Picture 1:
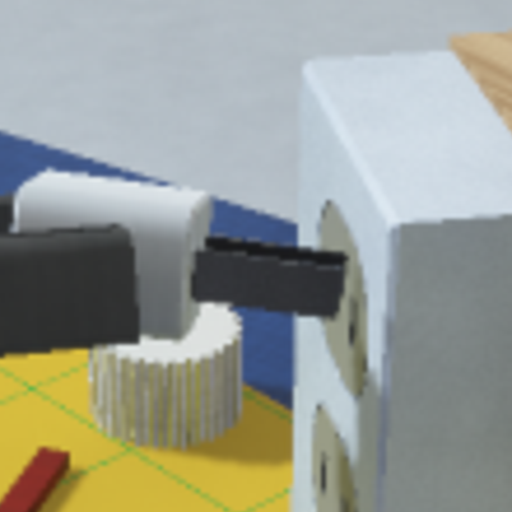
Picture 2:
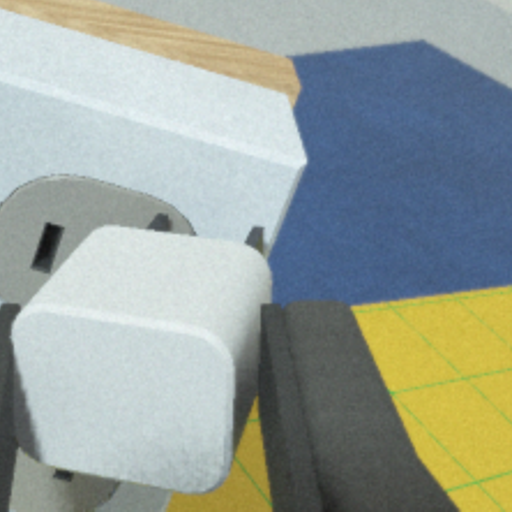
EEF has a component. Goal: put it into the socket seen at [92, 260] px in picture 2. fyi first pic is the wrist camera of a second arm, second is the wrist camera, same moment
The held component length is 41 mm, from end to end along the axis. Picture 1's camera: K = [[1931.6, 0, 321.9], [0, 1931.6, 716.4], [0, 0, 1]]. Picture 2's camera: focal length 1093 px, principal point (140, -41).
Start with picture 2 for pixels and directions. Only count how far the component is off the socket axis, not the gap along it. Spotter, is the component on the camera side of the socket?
Yes
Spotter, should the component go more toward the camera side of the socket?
No
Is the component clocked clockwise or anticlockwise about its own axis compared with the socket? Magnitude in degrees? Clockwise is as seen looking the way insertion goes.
18° anticlockwise
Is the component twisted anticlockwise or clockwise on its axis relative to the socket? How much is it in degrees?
18° anticlockwise
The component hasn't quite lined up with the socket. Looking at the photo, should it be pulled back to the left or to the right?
It should be pulled back to the left.
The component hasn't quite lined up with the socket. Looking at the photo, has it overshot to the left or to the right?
It has overshot to the right.
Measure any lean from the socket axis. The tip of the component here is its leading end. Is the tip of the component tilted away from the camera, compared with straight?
Yes
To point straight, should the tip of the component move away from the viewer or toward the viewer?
toward
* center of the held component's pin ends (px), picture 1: (343, 286)
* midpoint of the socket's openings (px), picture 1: (341, 300)
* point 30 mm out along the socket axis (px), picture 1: (124, 319)
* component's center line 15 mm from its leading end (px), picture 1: (227, 270)
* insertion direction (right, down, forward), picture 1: [0.97, -0.12, 0.19]
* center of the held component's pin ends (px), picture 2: (210, 242)
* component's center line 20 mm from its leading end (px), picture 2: (171, 307)
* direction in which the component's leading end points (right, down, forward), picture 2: [0.28, -0.12, 0.95]
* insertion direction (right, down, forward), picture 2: [0.00, -0.30, 0.96]
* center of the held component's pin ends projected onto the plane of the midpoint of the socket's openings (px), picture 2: (208, 228)
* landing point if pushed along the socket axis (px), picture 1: (368, 283)
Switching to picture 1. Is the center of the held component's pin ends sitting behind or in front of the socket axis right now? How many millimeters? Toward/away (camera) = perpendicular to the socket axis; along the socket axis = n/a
16.3 mm in front
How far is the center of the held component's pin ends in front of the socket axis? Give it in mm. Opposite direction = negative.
16.3
